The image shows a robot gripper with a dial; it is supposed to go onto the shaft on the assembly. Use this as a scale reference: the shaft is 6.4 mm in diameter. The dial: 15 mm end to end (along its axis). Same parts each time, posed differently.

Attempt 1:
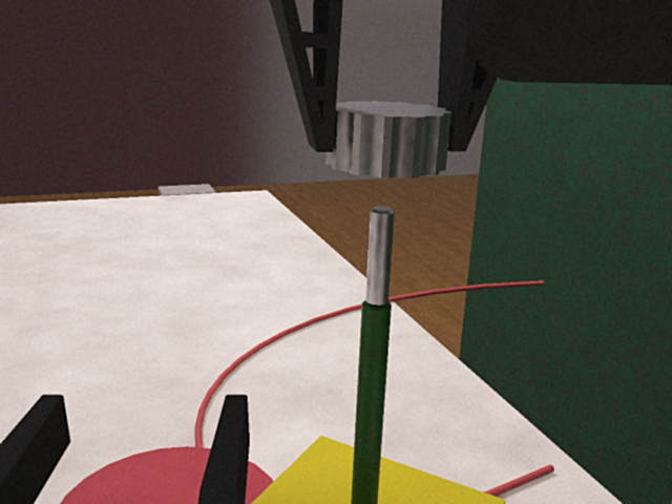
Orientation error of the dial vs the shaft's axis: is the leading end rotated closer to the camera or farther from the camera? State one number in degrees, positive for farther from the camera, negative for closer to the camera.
0.0
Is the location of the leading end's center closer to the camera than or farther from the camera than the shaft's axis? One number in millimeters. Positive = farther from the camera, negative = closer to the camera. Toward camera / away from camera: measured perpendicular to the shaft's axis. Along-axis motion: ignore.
0
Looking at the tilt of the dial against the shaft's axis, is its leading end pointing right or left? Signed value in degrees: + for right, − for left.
0.0
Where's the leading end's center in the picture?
(385, 165)
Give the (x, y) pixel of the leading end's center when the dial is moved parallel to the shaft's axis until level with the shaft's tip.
(382, 208)

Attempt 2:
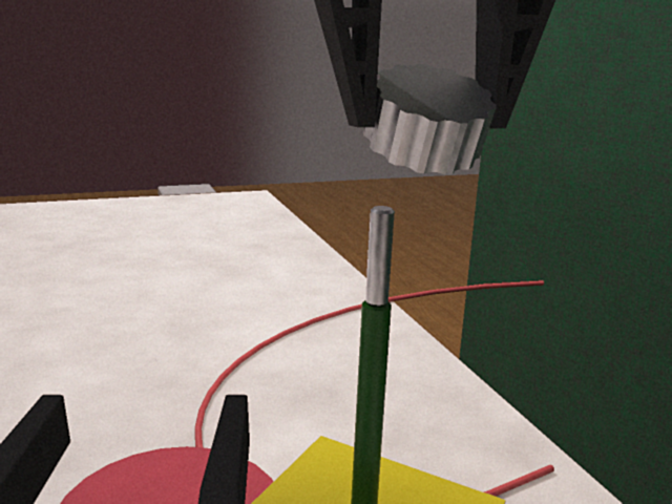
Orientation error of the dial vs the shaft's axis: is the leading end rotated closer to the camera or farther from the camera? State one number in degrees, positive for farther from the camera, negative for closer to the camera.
20.3
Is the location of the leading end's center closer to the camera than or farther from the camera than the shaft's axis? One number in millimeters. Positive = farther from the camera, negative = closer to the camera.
6
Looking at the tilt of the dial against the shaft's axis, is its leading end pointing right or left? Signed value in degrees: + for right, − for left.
-8.2
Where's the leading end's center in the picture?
(422, 141)
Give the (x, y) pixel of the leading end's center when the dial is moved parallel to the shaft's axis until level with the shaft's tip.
(417, 205)

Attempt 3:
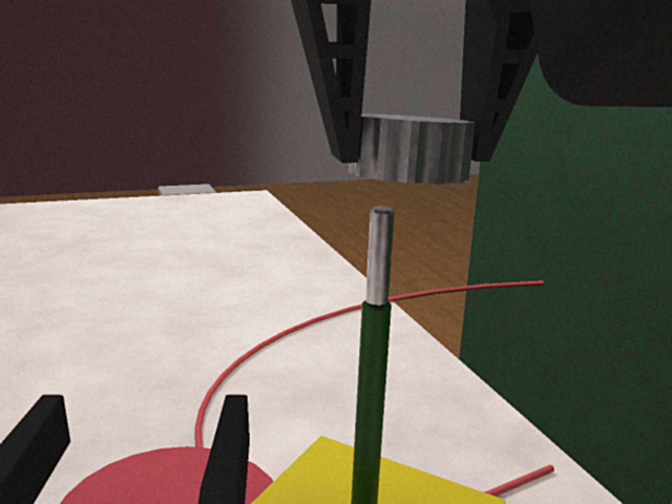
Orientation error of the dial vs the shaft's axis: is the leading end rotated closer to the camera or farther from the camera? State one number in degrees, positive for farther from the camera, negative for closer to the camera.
-5.4
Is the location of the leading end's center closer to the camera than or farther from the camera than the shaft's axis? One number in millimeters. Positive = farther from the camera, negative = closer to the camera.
-1
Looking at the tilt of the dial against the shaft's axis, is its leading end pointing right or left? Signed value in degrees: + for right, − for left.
-0.7
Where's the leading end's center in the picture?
(407, 175)
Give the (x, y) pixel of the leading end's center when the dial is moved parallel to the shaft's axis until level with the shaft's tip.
(405, 211)

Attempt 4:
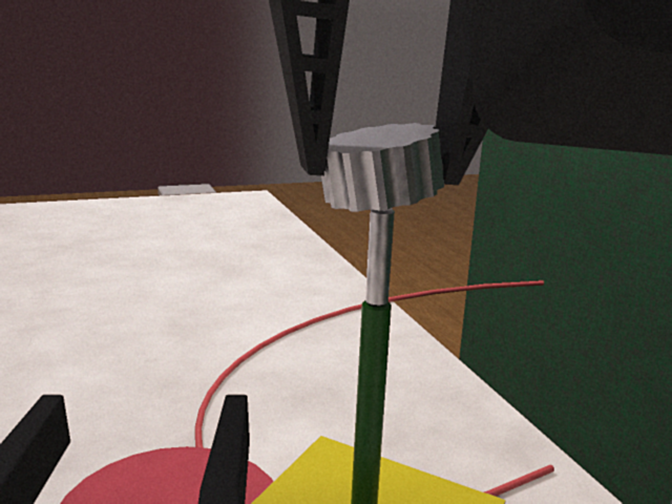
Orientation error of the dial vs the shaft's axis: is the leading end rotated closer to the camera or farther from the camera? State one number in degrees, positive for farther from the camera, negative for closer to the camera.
2.6
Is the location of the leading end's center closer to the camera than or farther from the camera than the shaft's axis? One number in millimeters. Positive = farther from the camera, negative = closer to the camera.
-1
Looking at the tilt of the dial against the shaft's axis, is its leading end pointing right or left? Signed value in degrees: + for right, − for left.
10.8
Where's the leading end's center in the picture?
(384, 191)
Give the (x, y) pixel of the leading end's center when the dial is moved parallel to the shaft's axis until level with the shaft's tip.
(383, 209)

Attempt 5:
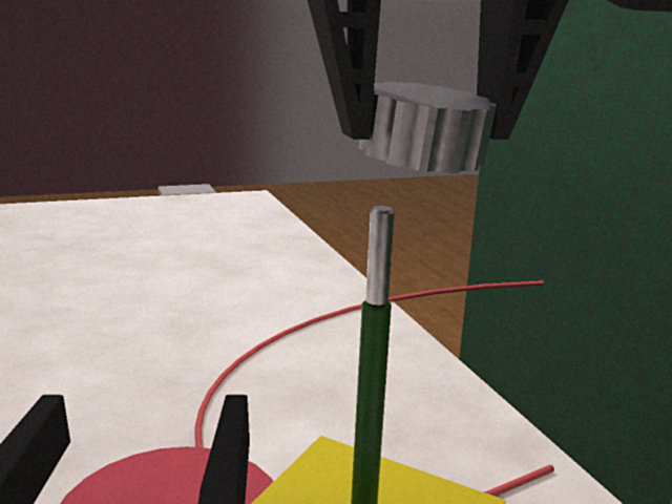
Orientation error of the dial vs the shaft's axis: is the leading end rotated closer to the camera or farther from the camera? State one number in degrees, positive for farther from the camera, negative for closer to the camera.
4.1
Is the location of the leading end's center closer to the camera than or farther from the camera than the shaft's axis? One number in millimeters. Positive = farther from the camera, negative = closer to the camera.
-7
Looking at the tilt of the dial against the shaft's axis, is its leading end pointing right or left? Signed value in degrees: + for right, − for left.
-4.9
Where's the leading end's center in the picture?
(420, 153)
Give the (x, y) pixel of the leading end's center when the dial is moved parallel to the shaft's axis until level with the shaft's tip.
(415, 217)

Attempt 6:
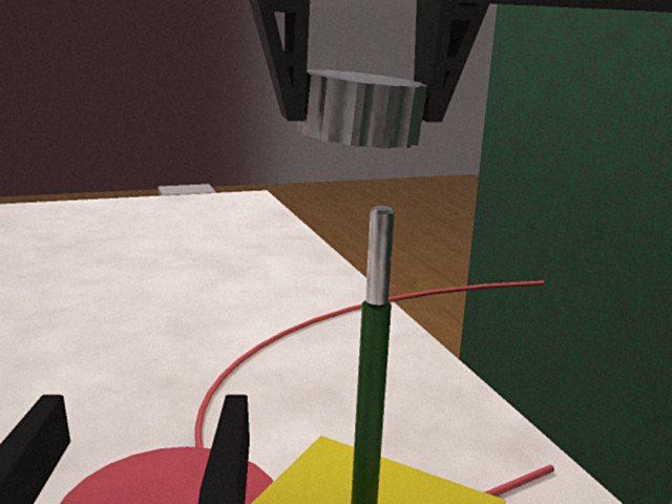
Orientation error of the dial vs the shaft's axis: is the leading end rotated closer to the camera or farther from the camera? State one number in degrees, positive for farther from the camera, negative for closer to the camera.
-0.4
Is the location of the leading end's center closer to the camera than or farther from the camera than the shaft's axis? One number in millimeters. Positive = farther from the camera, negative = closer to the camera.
-2
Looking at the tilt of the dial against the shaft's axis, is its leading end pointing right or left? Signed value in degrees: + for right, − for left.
-4.1
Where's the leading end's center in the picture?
(357, 135)
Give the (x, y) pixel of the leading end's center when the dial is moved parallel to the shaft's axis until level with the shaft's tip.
(353, 208)

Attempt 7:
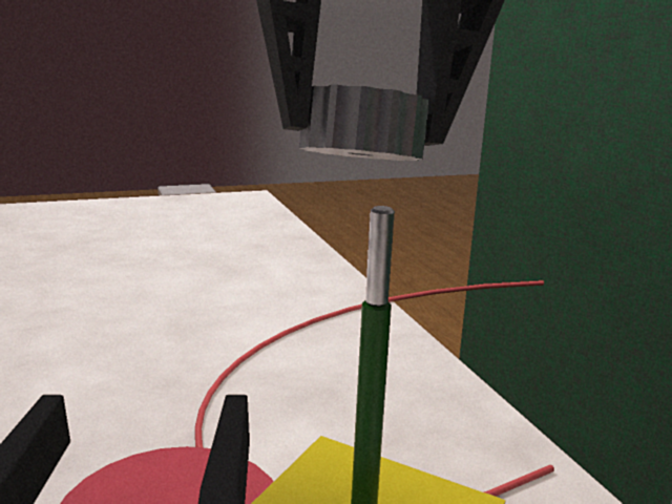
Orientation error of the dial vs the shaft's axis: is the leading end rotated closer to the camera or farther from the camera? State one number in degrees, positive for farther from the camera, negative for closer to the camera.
-14.0
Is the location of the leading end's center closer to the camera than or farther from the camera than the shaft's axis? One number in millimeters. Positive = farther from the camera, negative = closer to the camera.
-5
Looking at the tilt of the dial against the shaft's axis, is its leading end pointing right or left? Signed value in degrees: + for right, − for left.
-2.4
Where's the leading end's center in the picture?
(360, 154)
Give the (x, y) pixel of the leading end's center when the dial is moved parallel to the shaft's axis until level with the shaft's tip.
(357, 212)

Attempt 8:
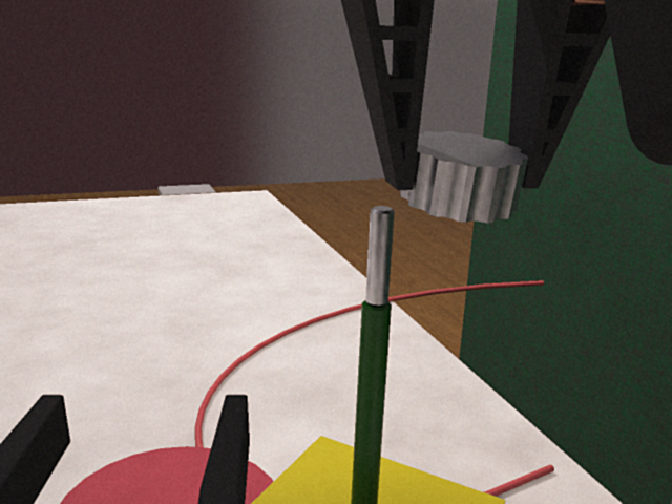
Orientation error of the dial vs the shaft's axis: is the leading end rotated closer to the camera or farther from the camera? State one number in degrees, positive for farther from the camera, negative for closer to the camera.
6.1
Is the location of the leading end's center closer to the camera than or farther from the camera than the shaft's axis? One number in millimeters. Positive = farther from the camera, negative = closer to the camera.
6
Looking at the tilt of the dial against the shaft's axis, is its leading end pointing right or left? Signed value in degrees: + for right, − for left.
-3.9
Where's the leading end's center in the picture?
(457, 200)
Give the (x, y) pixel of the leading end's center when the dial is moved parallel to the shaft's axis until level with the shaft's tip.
(457, 207)
